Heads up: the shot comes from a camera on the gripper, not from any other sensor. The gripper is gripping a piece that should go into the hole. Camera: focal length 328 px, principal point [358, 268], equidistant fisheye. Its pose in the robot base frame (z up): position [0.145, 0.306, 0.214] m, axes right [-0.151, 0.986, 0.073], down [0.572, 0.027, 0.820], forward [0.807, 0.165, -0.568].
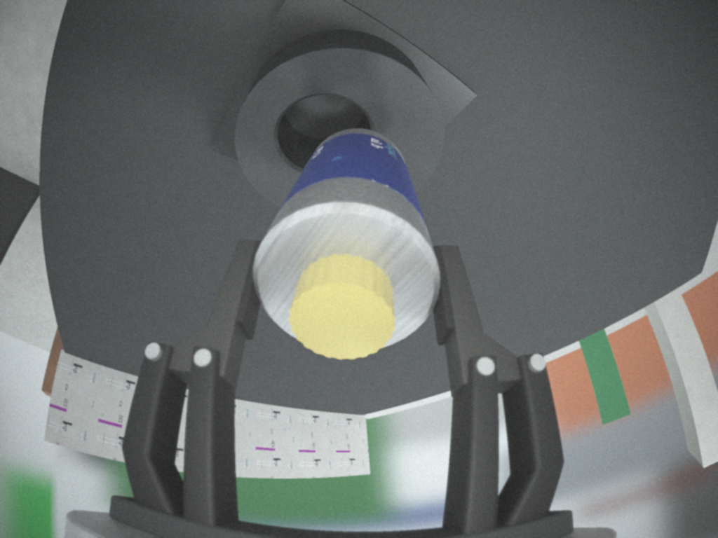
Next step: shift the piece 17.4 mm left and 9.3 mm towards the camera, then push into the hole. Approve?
Not yet. Tilt the piece's rear end 6 degrees right and 21 degrees away from the camera, pivoting on its leading end. Then make that move, and guide it straight in.
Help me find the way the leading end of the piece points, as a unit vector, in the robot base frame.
[0.33, 0.15, -0.93]
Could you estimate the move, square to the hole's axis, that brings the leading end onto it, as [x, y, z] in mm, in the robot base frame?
[-6.4, -18.7, 0.0]
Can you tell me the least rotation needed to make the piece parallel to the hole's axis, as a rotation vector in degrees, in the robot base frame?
[-9, 19, 0]
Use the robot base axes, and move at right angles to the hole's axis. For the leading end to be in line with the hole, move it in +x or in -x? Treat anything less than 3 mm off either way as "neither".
-x
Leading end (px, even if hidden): [357, 175]
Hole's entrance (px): [324, 138]
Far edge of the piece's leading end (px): [357, 215]
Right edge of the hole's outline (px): [371, 136]
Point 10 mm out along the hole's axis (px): [324, 147]
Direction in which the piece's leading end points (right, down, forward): [0.03, -0.57, 0.82]
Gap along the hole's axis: 25.0 mm
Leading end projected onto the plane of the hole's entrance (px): [354, 149]
